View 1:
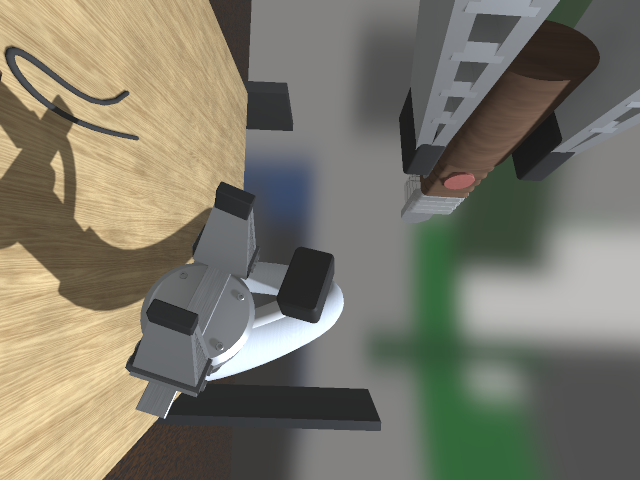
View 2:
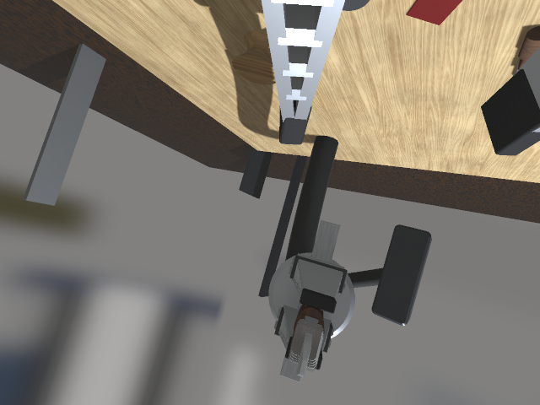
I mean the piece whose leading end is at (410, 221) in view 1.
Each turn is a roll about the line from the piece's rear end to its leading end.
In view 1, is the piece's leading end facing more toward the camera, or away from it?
Away

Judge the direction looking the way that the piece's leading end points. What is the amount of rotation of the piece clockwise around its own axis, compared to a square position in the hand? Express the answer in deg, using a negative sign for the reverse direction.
+0.6
